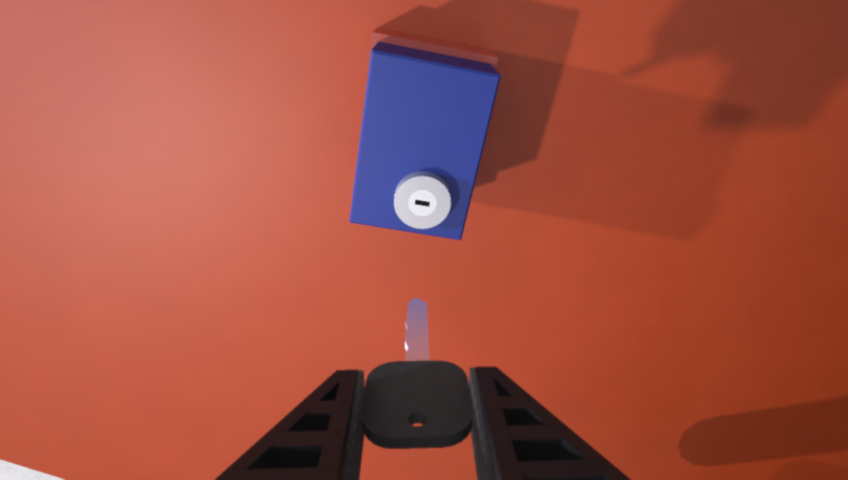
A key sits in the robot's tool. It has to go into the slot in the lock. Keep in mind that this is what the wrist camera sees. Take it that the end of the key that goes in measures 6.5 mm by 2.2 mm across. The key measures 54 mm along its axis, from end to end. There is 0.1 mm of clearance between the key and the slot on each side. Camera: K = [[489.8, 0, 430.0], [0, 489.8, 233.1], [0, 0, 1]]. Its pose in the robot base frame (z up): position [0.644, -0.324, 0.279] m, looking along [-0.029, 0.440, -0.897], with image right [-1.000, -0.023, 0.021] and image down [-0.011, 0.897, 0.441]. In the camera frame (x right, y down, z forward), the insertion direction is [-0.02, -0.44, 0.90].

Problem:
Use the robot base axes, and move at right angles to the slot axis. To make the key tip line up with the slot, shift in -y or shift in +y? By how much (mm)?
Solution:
1.3 mm -y
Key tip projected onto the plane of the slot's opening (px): (416, 205)
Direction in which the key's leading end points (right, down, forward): [-0.03, -0.41, 0.91]

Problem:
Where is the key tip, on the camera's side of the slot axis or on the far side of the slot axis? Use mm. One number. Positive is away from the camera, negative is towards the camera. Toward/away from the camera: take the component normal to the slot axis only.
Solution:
1.3
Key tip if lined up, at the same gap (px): (423, 298)

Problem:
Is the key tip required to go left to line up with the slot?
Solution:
No

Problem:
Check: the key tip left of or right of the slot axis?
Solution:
Left
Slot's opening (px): (422, 203)

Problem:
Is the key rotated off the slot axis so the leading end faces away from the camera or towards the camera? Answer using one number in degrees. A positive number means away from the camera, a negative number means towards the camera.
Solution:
2

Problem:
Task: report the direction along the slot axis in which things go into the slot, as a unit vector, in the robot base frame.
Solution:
[0.00, 0.00, -1.00]

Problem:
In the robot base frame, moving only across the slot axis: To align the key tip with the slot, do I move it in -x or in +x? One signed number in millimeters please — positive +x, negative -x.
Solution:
-2.4

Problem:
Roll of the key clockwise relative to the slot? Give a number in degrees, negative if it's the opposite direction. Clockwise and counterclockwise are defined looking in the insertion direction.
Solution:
-11

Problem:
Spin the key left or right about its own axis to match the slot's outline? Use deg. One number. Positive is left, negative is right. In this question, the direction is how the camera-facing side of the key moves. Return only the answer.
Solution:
-11
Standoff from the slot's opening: 75.1 mm
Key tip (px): (415, 301)

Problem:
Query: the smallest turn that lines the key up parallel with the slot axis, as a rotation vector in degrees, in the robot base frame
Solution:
[-2, 1, 0]

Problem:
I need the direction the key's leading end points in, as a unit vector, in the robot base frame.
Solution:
[0.01, 0.04, -1.00]
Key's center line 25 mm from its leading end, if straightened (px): (415, 355)
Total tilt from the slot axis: 2 degrees
